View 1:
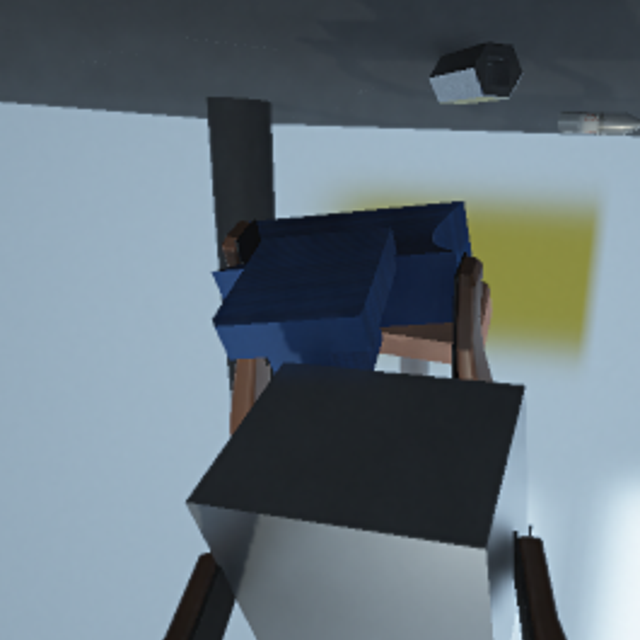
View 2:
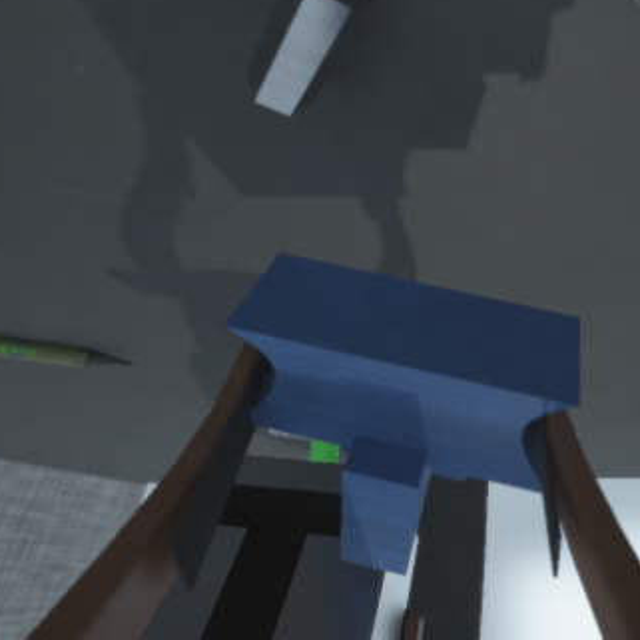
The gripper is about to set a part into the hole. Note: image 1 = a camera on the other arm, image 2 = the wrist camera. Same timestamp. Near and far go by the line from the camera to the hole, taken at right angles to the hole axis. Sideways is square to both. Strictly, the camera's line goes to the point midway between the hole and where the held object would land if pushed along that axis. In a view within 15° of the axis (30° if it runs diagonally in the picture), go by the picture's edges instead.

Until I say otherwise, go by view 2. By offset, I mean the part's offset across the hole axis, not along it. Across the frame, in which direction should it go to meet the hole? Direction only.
left
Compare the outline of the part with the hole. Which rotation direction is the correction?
Counterclockwise
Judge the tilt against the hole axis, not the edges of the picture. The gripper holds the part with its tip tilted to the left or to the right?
The tip is tilted to the left.
